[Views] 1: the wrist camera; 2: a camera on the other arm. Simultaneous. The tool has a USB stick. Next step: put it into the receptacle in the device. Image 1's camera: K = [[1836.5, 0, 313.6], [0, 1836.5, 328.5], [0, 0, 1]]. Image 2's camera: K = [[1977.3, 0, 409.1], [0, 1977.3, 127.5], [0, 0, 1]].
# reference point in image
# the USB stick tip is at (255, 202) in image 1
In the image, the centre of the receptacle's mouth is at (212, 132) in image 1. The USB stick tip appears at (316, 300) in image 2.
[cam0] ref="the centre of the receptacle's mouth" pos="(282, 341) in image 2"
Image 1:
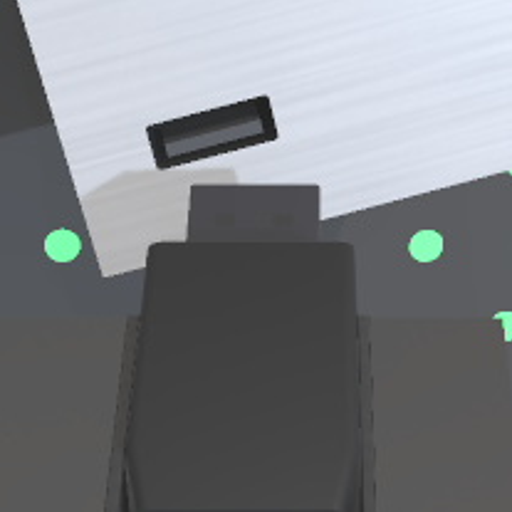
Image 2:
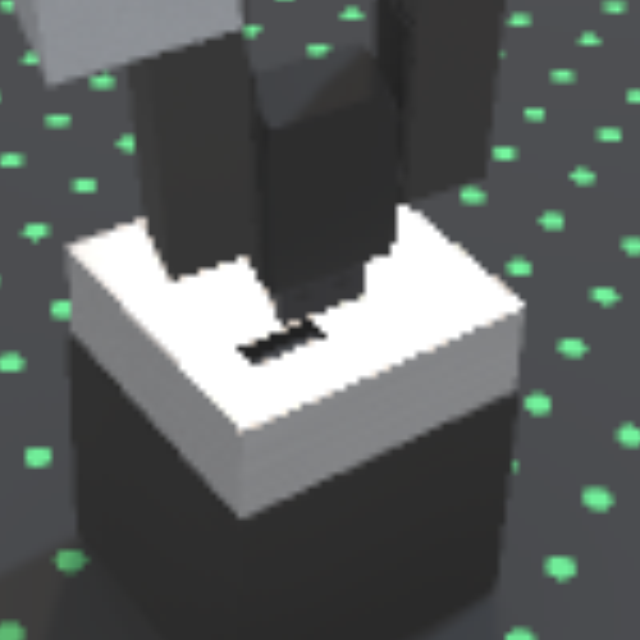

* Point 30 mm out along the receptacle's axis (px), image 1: (244, 257)
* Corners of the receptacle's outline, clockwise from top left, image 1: (144, 126), (268, 94), (279, 139), (157, 171)
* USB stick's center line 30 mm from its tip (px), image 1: (246, 423)
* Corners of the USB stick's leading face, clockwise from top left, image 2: (268, 302), (351, 273), (364, 299), (281, 328)
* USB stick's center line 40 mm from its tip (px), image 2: (317, 105)
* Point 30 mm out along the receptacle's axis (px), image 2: (288, 161)
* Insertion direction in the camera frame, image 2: [-0.06, 0.83, 0.56]
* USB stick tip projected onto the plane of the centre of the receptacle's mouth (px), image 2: (314, 353)
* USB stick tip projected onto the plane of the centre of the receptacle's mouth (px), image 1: (245, 167)
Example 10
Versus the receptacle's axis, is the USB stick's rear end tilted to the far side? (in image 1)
Yes
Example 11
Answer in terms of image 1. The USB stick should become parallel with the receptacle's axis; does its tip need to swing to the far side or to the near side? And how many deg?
Far side, 12 degrees
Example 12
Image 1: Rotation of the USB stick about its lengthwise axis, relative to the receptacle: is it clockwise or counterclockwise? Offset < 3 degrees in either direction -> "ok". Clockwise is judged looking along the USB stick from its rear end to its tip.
Clockwise
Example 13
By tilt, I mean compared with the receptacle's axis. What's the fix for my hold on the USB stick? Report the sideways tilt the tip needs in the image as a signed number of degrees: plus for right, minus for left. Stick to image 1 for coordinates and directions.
-11°
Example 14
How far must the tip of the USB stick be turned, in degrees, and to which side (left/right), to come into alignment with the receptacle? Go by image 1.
11 degrees, left
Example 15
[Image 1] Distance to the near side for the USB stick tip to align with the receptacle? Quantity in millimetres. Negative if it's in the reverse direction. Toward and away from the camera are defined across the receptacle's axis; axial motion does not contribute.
4.4
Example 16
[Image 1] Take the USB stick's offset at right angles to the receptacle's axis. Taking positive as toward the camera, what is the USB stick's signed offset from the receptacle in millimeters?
-4.4 mm
